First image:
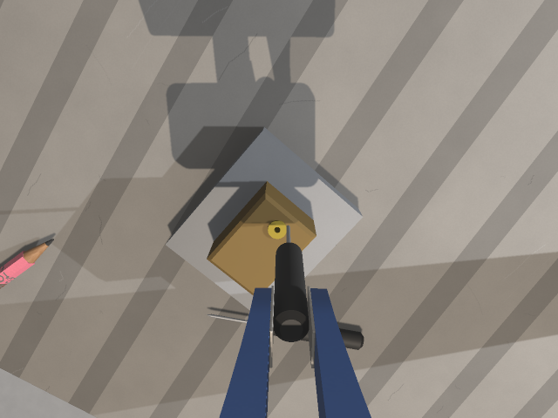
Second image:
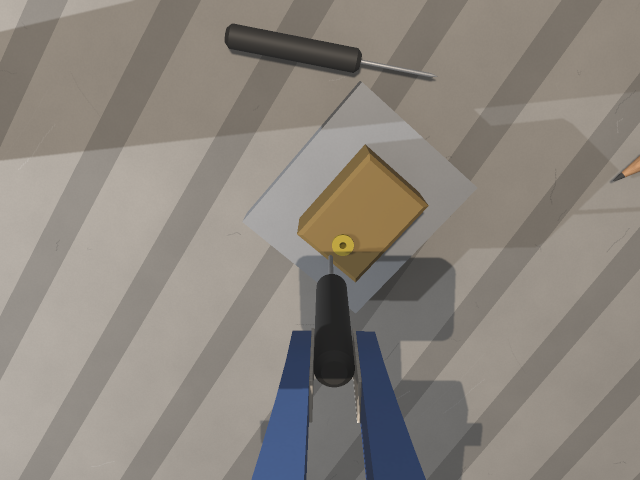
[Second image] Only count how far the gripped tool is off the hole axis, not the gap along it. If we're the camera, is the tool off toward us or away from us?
away from us
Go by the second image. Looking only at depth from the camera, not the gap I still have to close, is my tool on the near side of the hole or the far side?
It's on the far side.
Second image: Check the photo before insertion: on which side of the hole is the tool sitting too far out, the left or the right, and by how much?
The left, 5.4 mm
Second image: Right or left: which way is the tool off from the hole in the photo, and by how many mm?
Left, 5.4 mm
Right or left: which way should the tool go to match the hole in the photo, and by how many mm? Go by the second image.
Right, 5.4 mm
